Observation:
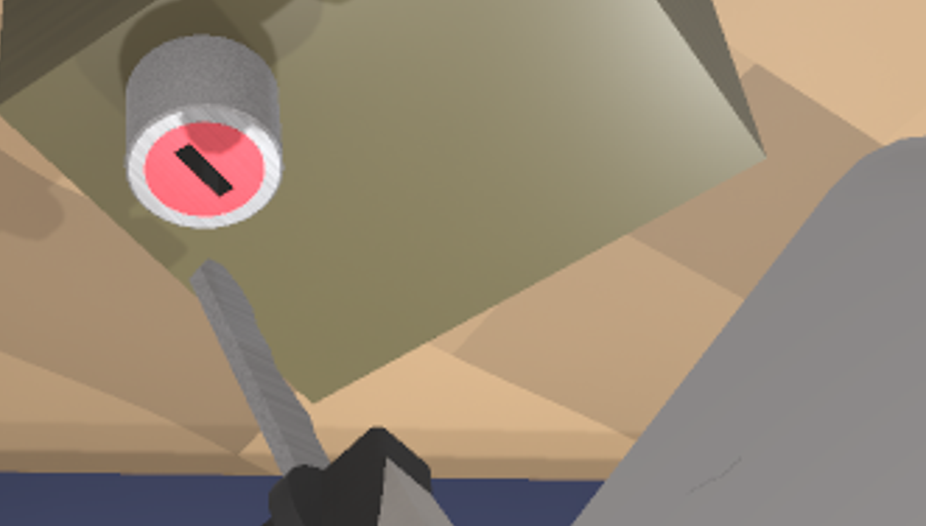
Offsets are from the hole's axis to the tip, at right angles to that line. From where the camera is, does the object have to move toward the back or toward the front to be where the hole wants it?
front
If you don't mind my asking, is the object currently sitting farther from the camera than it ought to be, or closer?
farther
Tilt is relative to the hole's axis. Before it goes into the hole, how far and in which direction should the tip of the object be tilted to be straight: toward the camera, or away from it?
4° away from the camera
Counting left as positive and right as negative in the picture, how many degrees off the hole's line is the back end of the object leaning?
-18°
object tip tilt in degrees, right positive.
-18
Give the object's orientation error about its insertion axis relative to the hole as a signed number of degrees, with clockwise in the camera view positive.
-7°
